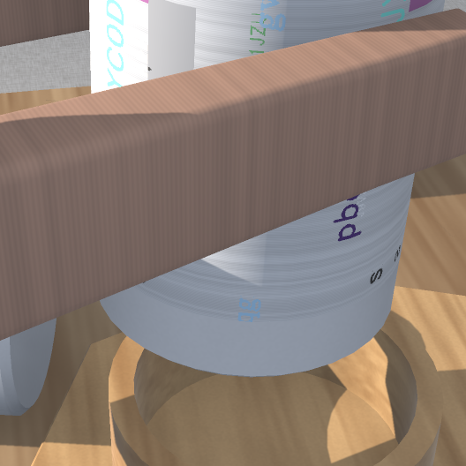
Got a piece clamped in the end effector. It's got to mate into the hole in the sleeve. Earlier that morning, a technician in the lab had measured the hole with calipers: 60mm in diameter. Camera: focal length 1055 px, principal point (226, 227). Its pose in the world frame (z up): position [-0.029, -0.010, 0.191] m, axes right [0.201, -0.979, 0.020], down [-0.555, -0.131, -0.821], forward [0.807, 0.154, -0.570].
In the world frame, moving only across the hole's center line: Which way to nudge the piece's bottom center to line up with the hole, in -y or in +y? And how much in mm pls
-y, 7.4 mm
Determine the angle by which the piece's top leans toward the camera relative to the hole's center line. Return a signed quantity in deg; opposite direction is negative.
-1
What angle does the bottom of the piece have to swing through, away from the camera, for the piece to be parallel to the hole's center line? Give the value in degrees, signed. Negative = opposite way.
1
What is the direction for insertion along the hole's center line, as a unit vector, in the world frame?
[0.00, 0.00, -1.00]
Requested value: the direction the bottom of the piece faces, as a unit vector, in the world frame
[-0.02, 0.03, -1.00]
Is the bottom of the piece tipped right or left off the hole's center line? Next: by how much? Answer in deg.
left, 2°
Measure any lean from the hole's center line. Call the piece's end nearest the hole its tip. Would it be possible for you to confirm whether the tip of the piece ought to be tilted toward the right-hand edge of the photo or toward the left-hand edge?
It ought to be tilted toward the right-hand edge.
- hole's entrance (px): (275, 380)
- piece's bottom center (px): (243, 284)
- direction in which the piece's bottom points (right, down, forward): [-0.05, 0.83, 0.56]
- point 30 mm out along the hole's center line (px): (282, 267)
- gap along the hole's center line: 25.0 mm
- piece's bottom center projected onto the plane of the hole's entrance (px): (240, 377)
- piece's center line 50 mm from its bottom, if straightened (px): (252, 55)
